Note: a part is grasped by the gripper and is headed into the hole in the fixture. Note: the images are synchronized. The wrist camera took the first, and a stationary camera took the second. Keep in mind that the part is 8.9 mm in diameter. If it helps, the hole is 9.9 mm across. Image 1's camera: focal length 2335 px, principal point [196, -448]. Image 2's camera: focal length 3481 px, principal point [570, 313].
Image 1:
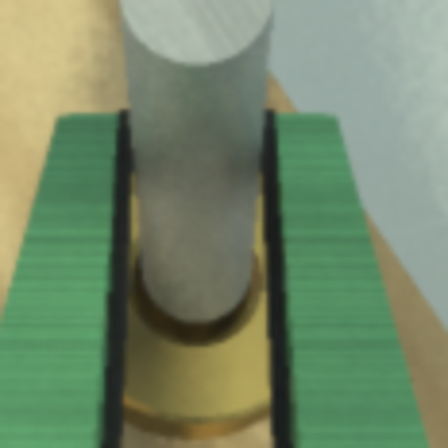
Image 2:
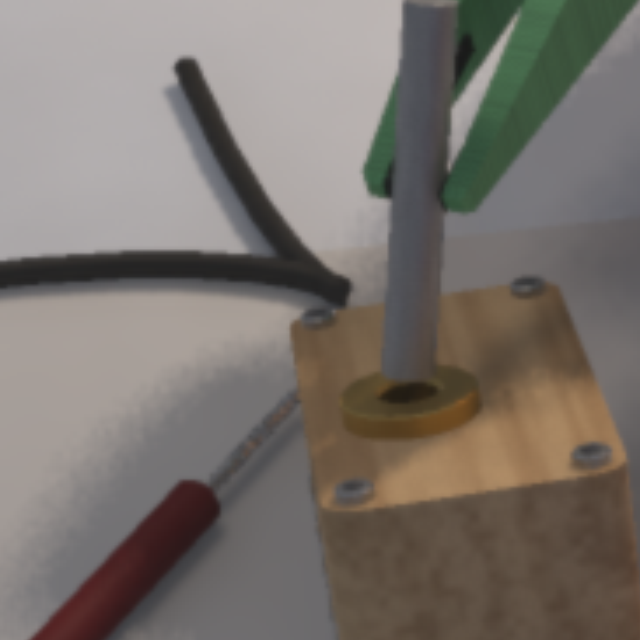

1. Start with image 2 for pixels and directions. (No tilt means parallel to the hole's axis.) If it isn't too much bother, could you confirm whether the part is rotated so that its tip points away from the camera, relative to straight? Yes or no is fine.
No
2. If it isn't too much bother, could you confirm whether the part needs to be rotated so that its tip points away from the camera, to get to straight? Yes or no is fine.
Yes
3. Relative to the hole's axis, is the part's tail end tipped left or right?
right
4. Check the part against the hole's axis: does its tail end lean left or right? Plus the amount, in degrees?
10.7° right
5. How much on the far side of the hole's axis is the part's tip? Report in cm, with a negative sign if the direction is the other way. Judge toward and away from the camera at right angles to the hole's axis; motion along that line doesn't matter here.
0.01
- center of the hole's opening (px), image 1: [193, 277]
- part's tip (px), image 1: [196, 264]
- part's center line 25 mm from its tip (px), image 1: [196, 176]
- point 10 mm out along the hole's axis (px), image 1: [210, 228]
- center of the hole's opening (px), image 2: [408, 389]
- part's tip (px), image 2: [407, 373]
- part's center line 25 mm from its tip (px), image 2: [416, 228]
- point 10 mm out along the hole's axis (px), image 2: [401, 334]
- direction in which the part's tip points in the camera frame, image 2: [-0.07, 0.96, 0.29]
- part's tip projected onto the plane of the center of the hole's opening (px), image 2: [409, 389]
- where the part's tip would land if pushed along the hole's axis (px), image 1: [192, 278]
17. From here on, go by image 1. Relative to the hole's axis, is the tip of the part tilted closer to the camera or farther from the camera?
farther
